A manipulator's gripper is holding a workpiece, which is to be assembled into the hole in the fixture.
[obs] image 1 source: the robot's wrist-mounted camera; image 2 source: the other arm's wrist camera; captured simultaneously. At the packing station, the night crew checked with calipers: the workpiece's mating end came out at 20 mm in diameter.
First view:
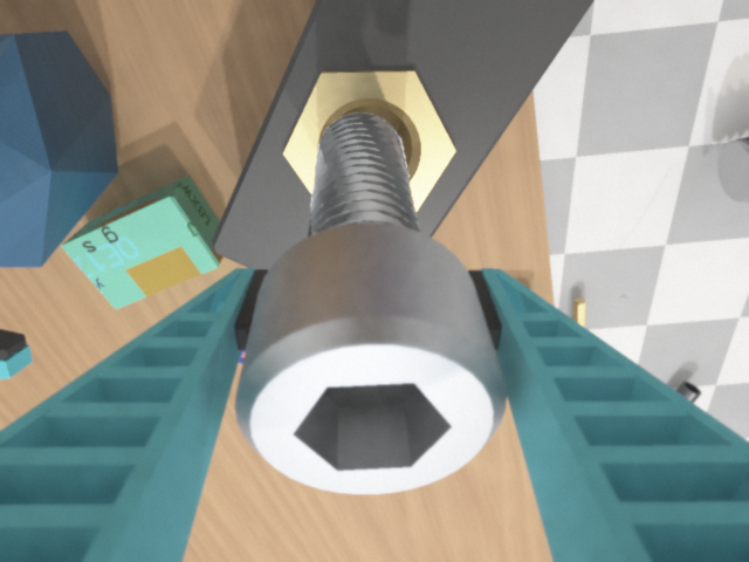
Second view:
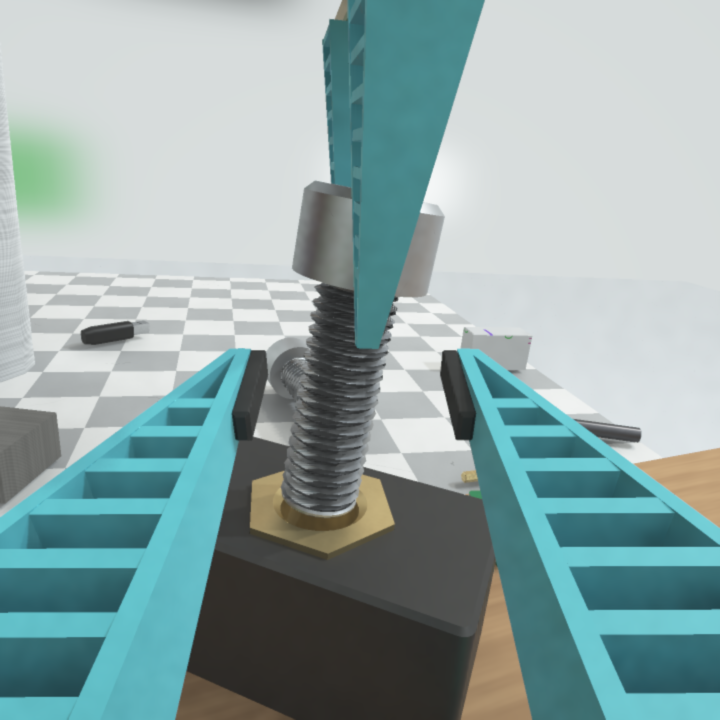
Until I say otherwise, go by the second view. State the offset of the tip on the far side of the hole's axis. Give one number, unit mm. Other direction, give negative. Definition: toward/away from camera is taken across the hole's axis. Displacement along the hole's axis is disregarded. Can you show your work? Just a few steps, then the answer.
The second view: tip at (318, 497), hole at (320, 501)
The first view: tip at (360, 152), hole at (369, 152)
Let g be the gap along the axis, d the offset away from the second view's camera, and s the offset to the right in the second view
s ≈ -0.6 mm
In the second view it looks 1.0 mm out along the axis: 0.83 g + 0.56 d = 1.0
In the first view it looks -2.1 mm across the axis (right is positive): 0.99 d - 0.11 s = -2.1
Solving: g = 2.7 mm, d = -2.2 mm
Final answer: -2.2

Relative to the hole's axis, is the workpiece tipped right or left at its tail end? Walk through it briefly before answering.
Tip at (318, 497)
30 mm back along its center line: (339, 388)
If it were straight, that would be at (325, 389)
The difference has a component of 13.4 px right
At about 4.2 px/mm, that's 13.4 / 4.2 = 3.2 mm
Its tail end leans asin(3.2 / 30) = 6° that way, so its tip points left
Final answer: Right

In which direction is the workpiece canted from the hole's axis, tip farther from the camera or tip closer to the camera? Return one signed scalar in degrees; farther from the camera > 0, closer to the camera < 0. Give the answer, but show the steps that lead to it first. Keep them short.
If it were straight, the workpiece would be seen about 56° from end-on
It's seen about 59° from end-on
Its tail end leans 59 - 56 = 3° farther from the camera, so its tip points closer to the camera
Final answer: -3
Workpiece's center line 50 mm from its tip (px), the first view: (366, 287)
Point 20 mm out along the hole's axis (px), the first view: (369, 182)
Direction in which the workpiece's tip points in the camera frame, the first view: [-0.04, -0.61, 0.79]
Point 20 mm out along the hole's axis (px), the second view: (325, 432)
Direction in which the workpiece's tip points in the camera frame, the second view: [-0.19, 0.94, 0.29]
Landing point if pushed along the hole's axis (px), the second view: (317, 506)
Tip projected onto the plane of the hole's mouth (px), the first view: (360, 149)
